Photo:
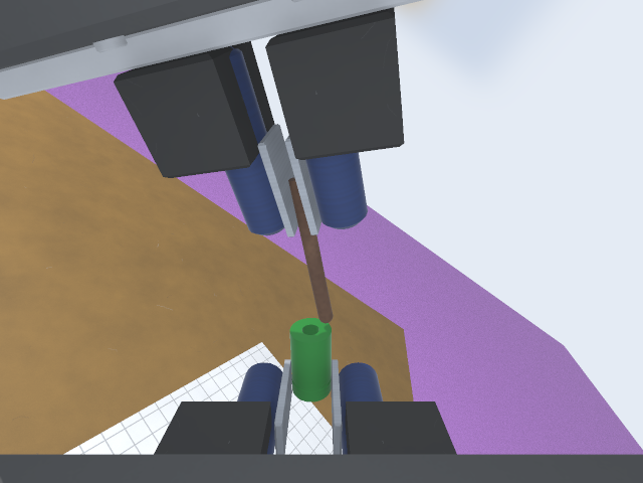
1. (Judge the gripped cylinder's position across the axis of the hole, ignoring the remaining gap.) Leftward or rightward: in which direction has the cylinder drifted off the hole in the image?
Rightward
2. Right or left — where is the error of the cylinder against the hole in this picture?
Right
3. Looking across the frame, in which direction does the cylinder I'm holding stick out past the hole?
To the right.
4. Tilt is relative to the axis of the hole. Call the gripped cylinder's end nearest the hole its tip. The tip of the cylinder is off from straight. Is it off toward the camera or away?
away
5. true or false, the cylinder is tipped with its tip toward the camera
false
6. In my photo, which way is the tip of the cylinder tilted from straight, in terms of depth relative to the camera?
Away from the camera
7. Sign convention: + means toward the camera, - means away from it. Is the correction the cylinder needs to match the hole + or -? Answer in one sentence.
The correction is +.
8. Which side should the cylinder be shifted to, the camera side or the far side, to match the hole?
The camera side, 2 mm.
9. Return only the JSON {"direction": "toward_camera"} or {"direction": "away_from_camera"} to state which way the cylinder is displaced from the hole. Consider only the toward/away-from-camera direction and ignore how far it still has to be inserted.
{"direction": "away_from_camera"}
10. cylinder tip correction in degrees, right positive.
-10
